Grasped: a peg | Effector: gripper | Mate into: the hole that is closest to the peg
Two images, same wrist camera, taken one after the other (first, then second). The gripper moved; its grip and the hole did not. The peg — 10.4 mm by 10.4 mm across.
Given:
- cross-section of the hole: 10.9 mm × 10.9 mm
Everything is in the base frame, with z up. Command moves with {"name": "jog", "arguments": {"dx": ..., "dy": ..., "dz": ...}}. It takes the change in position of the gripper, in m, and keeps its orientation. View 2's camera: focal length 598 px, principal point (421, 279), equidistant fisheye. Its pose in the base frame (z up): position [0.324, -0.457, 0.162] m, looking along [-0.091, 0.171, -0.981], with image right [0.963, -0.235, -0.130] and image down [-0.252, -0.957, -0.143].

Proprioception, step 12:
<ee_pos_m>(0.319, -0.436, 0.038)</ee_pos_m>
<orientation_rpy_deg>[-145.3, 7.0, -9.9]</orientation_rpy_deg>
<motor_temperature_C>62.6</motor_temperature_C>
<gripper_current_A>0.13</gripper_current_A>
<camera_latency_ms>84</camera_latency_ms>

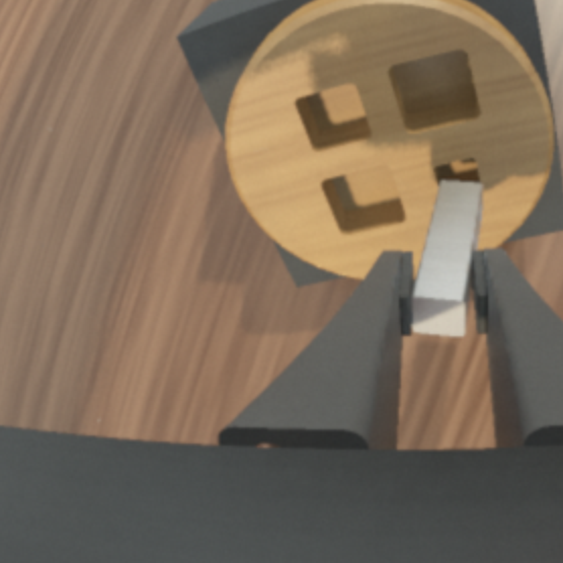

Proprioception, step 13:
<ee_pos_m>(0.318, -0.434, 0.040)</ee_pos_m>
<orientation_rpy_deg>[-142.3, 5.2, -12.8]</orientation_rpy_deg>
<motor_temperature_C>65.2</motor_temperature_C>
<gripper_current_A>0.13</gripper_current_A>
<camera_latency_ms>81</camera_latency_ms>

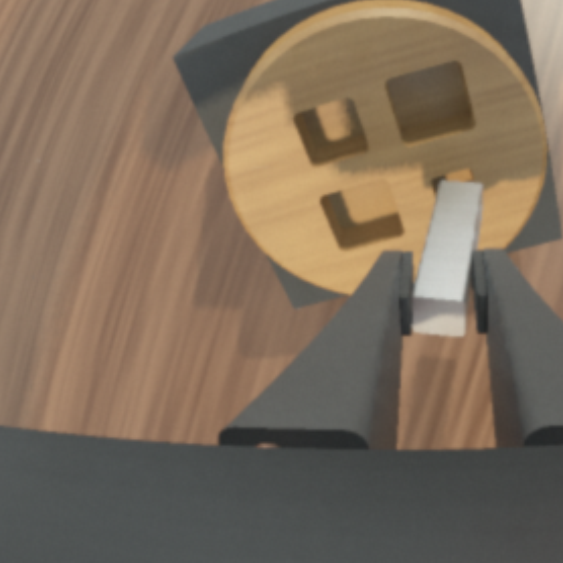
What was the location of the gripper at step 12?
(0.319, -0.436, 0.038)

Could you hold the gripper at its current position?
{"name": "jog", "arguments": {"dx": 0.000, "dy": 0.000, "dz": 0.000}}
